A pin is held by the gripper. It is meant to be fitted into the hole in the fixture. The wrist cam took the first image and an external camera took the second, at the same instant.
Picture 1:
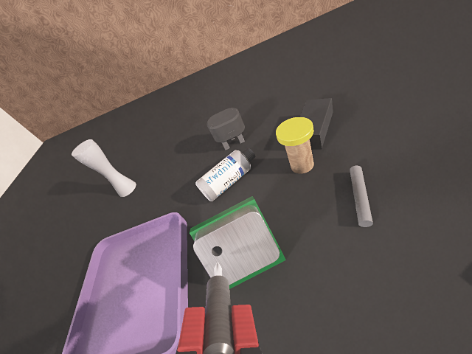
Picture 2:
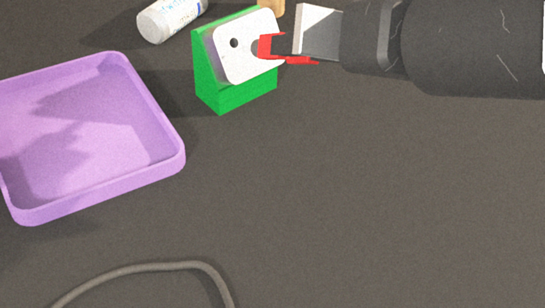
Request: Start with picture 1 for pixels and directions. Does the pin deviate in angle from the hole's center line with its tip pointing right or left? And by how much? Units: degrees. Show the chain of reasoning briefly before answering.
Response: Tip at (217, 262)
50 mm back along its center line: (218, 324)
If it were straight, that would be at (218, 324)
The difference has a component of 0.0 px left
At about 2.34 px/mm, that's 0.0 / 2.34 = 0.0 mm
Its back end leans asin(0.0 / 50) = 0° that way
=> 0 degrees
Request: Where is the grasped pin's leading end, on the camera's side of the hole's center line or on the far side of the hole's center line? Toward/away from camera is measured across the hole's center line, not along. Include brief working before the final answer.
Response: Picture 1: tip at (217, 262), hole at (216, 251)
Picture 2: tip at (239, 49), hole at (234, 42)
Let g be the gap along the axis, d the offset away from picture 1's camera, and s the offset to the right in picture 1
s ≈ 0.5 mm
In picture 1 it looks 7.0 mm out along the axis: 0.46 g + 0.89 d = 7.0
In picture 2 it looks 3.1 mm out along the axis: 0.5 g - 0.18 d + 0.85 s = 3.1
Solving: g = 6.9 mm, d = 4.3 mm
=> far side
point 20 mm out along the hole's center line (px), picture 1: (217, 268)
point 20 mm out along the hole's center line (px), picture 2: (250, 41)
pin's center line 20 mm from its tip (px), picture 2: (255, 48)
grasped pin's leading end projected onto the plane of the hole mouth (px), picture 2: (234, 49)
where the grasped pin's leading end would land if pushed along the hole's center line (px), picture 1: (217, 257)
